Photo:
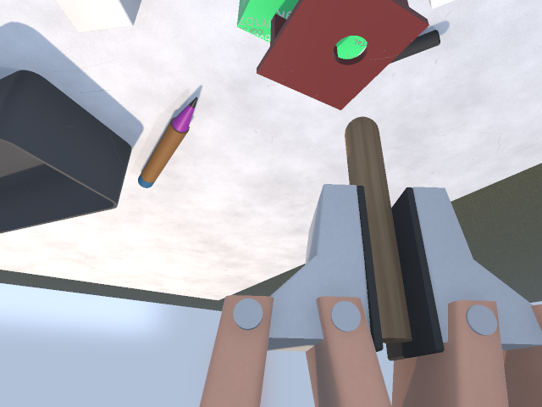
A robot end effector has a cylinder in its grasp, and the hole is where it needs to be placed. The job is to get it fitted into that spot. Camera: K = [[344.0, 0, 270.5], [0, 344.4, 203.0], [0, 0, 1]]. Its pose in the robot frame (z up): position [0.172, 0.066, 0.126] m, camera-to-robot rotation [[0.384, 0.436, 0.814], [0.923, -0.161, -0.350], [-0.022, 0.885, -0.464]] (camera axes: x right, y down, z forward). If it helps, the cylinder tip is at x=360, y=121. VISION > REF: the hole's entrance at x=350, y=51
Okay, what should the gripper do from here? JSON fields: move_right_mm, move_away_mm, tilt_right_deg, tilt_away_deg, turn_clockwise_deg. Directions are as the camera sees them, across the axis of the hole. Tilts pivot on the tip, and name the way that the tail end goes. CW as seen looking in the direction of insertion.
{"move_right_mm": -0.2, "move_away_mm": 0.0, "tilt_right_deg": 0, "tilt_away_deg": 0, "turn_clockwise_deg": 0}

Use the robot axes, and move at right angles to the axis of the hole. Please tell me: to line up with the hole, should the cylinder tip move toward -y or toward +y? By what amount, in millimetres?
0 mm

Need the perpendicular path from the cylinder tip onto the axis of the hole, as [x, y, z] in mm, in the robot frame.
[0.0, -0.2, 0.0]

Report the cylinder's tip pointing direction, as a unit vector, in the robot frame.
[0.00, 0.00, -1.00]
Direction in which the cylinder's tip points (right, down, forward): [0.02, -0.89, 0.46]
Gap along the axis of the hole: 26 mm
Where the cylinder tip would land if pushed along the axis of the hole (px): x=351, y=50
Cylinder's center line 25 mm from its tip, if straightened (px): x=371, y=208
